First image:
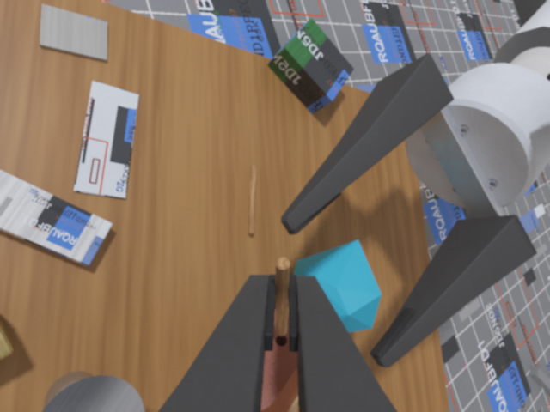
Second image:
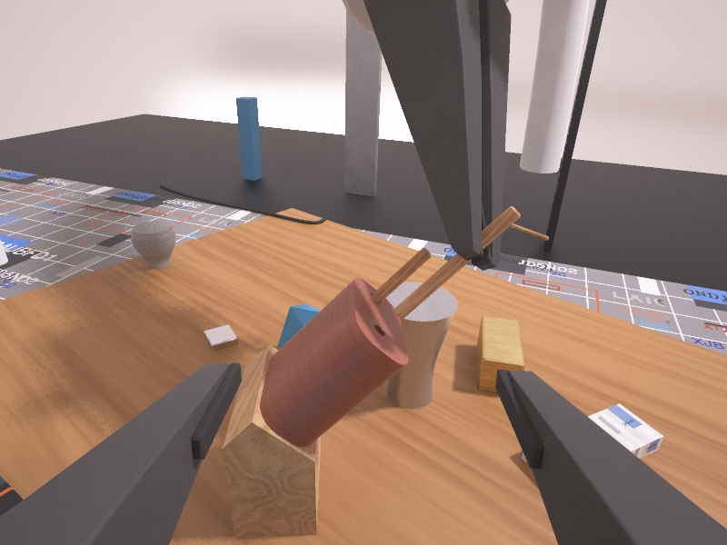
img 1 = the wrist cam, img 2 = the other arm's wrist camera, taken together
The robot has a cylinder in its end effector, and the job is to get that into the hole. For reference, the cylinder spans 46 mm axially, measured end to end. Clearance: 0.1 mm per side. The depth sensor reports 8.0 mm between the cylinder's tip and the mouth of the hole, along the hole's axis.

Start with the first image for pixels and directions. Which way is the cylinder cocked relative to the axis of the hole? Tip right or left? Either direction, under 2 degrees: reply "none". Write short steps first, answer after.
Tip at (281, 331)
30 mm back along its center line: (282, 290)
If it were straight, that would be at (282, 290)
The difference has a component of 0.1 px left
At about 3.16 px/mm, that's 0.1 / 3.16 = 0.0 mm
Its tail end leans asin(0.0 / 30) = 0° that way
Answer: none
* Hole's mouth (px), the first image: (281, 340)
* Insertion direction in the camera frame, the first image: [0.00, 0.68, 0.73]
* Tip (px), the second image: (398, 314)
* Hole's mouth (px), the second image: (379, 329)
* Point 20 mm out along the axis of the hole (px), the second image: (426, 288)
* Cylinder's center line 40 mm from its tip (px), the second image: (499, 225)
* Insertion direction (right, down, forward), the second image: [-0.69, 0.66, 0.30]
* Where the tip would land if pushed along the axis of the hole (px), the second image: (380, 330)
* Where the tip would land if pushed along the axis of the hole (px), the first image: (281, 340)
